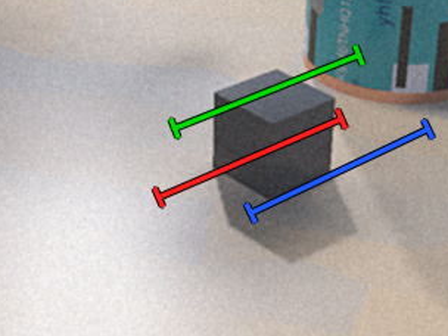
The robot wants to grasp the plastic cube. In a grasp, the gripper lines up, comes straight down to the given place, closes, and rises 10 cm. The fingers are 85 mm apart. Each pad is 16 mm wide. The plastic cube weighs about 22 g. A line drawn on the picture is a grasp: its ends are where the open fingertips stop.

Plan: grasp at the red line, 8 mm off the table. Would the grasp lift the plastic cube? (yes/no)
yes
